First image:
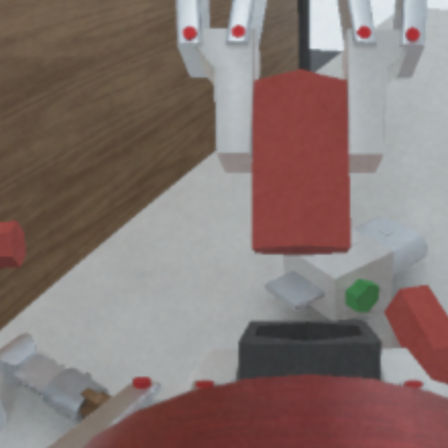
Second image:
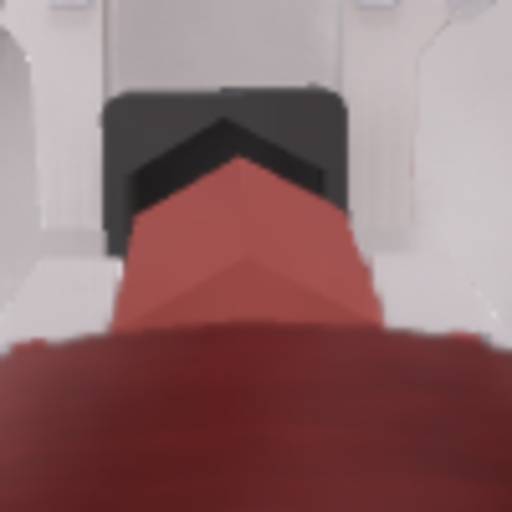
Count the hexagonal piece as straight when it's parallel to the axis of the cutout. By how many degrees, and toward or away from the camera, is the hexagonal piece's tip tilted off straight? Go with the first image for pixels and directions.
7 degrees, toward the camera.
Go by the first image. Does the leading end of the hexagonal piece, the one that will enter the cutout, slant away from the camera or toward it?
toward
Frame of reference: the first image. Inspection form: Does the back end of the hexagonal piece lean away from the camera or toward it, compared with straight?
The back end leans 7° away from the camera.
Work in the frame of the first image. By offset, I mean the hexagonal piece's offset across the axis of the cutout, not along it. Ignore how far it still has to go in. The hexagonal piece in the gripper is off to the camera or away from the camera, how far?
Away from the camera, 2.6 mm.
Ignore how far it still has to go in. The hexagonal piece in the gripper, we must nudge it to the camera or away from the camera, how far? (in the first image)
To the camera, 2.6 mm.
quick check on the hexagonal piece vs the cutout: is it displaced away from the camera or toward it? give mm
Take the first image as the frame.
away from the camera, 2.6 mm
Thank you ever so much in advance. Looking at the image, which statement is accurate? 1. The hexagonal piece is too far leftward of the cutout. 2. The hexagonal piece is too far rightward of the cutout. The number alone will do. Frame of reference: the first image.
1
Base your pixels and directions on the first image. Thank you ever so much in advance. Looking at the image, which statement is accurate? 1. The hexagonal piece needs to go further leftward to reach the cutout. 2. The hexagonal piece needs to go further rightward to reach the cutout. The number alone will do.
2
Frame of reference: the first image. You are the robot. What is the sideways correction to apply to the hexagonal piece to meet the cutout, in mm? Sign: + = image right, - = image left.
+2.1 mm
